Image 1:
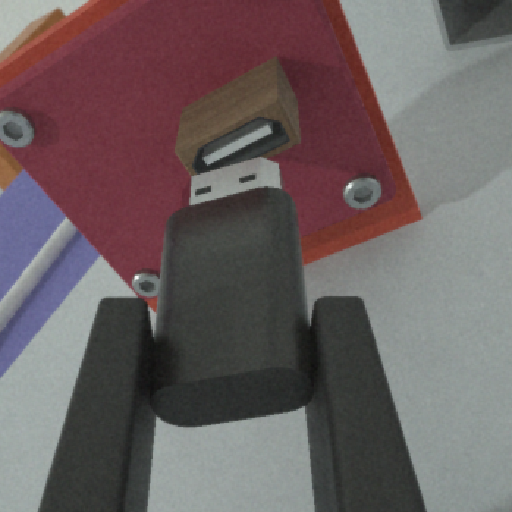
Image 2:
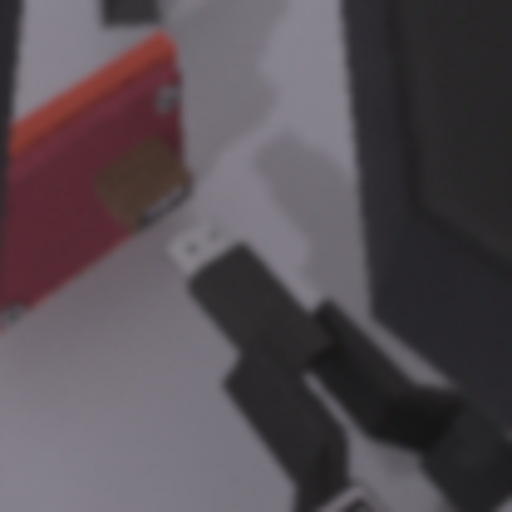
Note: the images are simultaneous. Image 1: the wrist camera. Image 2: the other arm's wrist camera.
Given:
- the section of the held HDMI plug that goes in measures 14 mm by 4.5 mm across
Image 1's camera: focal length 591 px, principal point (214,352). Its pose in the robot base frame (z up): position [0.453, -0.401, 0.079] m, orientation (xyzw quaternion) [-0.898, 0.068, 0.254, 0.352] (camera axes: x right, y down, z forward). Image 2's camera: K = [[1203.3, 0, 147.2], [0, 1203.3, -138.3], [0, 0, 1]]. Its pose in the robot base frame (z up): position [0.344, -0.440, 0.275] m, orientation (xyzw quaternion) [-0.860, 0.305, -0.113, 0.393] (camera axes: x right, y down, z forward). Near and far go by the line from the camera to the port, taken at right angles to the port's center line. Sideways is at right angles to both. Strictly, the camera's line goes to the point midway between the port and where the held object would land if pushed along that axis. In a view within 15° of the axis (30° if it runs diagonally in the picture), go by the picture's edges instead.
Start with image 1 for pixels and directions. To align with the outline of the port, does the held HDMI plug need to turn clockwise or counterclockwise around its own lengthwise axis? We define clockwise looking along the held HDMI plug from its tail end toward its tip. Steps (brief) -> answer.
Across its tip, its midline runs from (183,191) to (279,165)
Matched to the port, that would run from (188,199) to (275,157)
So it's rolled about 12° clockwise
Final answer: Counterclockwise
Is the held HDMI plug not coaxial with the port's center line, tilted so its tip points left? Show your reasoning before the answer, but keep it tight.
Tip at (230,179)
30 mm back along its center line: (230,347)
If it were straight, that would be at (219,334)
The difference has a component of 11.7 px right
At about 9.37 px/mm, that's 11.7 / 9.37 = 1.2 mm
Its tail end leans asin(1.2 / 30) = 2° that way, so its tip points left
Final answer: Yes
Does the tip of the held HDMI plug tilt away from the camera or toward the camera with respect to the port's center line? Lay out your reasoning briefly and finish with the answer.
Tip at (230,179)
30 mm back along its center line: (230,347)
If it were straight, that would be at (219,334)
The difference has a component of 12.2 px away from the camera
At about 6.39 px/mm, that's 12.2 / 6.39 = 1.9 mm
Its tail end leans asin(1.9 / 30) = 4° that way, so its tip points toward the camera
Final answer: Toward
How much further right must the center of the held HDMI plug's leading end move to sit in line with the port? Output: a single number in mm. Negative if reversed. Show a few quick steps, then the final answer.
Tip at (230,179), port at (236,148)
Gap along the axis ≈ 8.9 mm
Pushed straight in, it lands at (232,146)
Its miss has a component of 4.1 px left
Scale that way ≈ 6.69 px/mm
Offset = 4.1 / 6.69 = 0.6 mm
Final answer: 0.6
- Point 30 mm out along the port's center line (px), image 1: (228,281)
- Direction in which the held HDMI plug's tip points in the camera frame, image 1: [0.02, -0.79, 0.62]
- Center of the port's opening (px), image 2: (164,206)
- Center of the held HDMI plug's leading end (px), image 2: (188,234)
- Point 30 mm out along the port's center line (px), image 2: (254,305)
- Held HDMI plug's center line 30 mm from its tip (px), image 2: (282,341)
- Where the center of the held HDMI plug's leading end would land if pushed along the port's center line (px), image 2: (163,206)
